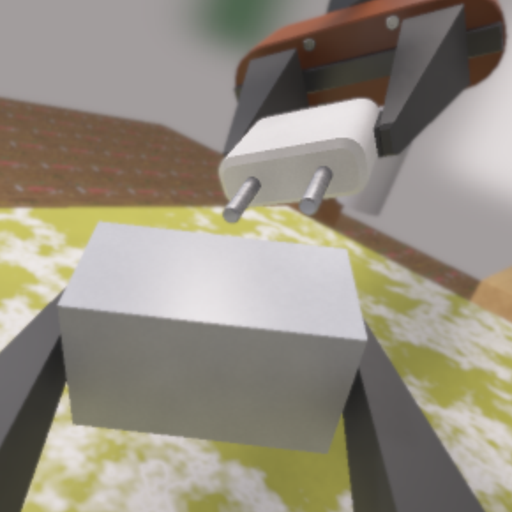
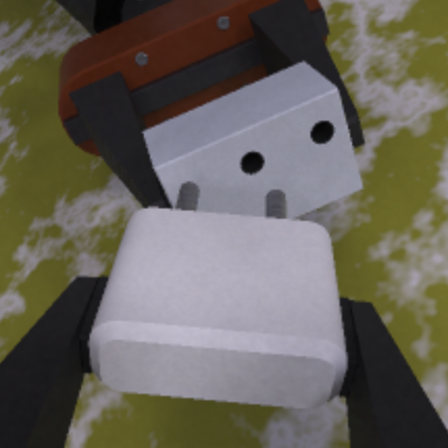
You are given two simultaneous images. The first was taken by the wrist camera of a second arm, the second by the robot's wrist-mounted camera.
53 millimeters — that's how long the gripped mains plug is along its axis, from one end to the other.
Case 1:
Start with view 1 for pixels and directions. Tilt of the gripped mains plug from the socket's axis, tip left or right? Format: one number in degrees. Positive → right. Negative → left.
-17

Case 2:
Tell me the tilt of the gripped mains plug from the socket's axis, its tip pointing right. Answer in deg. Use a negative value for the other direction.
-17

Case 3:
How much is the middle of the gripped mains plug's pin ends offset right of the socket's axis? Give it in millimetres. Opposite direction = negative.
18

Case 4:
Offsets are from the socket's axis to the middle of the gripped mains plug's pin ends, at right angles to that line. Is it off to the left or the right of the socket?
right

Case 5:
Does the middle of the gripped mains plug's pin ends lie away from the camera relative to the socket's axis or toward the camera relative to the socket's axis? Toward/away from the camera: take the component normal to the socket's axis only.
Toward

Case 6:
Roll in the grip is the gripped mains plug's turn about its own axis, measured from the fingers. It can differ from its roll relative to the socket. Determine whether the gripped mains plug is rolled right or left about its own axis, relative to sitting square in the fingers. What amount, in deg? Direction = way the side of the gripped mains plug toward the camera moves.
0°

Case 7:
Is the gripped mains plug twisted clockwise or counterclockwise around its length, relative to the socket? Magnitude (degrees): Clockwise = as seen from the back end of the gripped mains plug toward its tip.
Clockwise, 23°
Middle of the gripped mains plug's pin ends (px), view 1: (267, 212)
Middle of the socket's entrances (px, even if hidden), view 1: (179, 266)
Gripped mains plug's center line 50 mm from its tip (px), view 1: (314, 134)
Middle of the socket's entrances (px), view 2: (287, 147)
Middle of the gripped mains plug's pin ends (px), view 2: (232, 192)
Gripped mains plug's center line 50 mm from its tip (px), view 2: (217, 360)
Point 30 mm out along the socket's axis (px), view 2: (330, 201)
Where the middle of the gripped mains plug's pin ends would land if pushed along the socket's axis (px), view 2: (215, 160)
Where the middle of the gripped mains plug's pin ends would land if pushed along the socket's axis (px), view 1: (268, 258)

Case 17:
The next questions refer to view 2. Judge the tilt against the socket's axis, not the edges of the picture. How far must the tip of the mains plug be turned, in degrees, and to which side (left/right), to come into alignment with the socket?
16 degrees, left

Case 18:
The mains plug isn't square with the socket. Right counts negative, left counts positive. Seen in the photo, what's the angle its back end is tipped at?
16°
